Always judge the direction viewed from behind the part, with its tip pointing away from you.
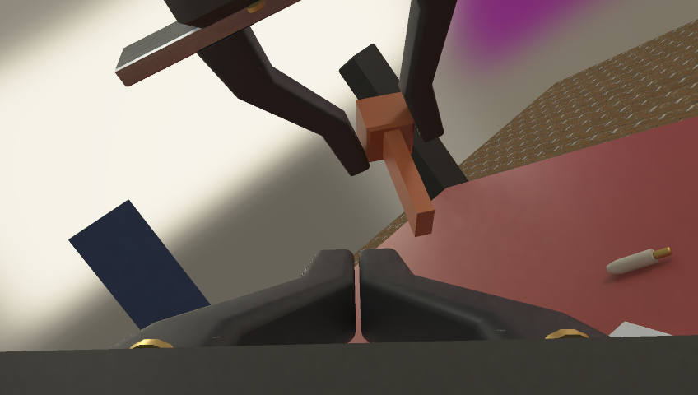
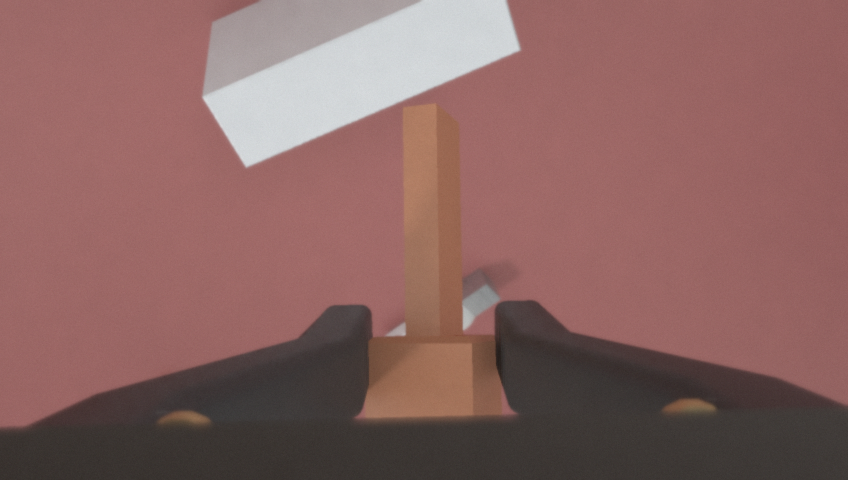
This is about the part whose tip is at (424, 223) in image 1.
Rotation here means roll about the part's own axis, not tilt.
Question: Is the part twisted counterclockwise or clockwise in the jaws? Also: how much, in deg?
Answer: Counterclockwise, 19 degrees

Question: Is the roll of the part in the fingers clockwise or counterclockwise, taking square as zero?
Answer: Counterclockwise
